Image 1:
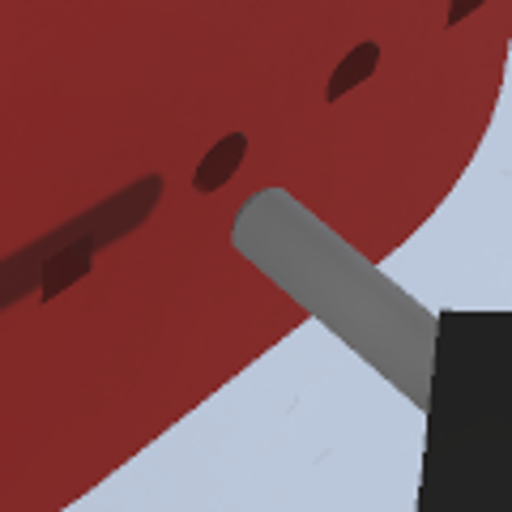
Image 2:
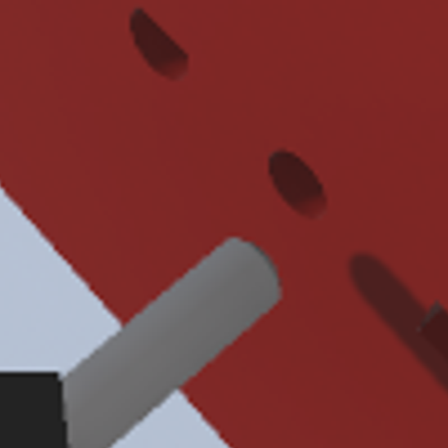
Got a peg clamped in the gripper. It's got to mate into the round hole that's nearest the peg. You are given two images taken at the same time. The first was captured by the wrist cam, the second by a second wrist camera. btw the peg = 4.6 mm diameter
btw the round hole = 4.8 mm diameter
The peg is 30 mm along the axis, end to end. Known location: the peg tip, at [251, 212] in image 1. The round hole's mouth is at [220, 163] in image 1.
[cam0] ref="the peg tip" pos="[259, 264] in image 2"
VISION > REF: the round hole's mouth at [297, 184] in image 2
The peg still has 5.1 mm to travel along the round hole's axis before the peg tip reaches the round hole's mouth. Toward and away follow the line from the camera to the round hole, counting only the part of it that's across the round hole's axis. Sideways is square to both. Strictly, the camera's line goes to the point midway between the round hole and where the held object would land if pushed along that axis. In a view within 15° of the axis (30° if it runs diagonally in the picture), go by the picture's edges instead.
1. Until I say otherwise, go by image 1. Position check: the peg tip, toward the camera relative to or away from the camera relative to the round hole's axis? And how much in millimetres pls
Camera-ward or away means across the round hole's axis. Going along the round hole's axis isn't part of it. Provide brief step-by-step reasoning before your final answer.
Image 1: tip at [251, 212], round hole at [220, 163]
Image 2: tip at [259, 264], round hole at [297, 184]
Let g be the gap along the axis, d the offset away from image 1's camera, and s the offset downward in image 1
s ≈ 0.9 mm
In image 1 it looks 3.5 mm out along the axis: 0.88 g + 0.47 d = 3.5
In image 2 it looks 4.8 mm out along the axis: 0.85 g - 0.36 d - 0.38 s = 4.8
Solving: g = 5.1 mm, d = -2.2 mm
So: toward, 2.2 mm
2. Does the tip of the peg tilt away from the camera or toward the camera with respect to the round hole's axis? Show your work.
If it were straight, the peg would be seen about 64° from end-on
It's seen about 61° from end-on
Its tail end leans 64 - 61 = 3° toward the camera, so its tip points away from the camera
So: away
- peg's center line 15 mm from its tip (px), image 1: [420, 355]
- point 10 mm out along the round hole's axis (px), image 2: [186, 274]
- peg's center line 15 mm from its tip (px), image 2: [80, 417]
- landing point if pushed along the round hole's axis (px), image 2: [315, 218]
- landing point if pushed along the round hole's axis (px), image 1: [199, 165]
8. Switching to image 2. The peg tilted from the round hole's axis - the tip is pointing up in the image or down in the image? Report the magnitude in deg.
up, 1 deg
